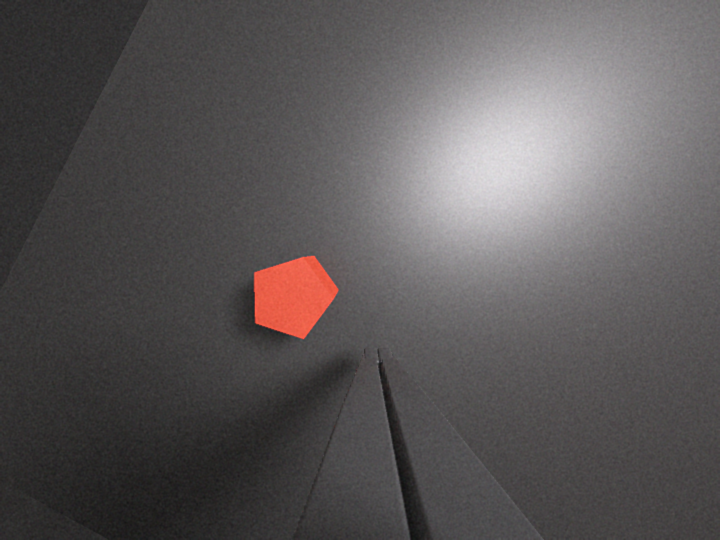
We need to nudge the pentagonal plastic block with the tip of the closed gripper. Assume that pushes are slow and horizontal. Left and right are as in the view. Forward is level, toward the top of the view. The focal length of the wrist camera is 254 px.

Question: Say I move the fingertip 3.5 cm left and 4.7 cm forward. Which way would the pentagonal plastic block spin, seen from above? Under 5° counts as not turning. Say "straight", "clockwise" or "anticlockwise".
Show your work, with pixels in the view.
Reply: The push goes from (377, 357) to (318, 280).
In the view, it goes mostly up.
The center of mass is at (297, 293). Projected to the push's height, it's at (292, 296).
The push's line passes right of the center of mass.
Pushing up, right of the center of mass, turns it counterclockwise.
Answer: anticlockwise
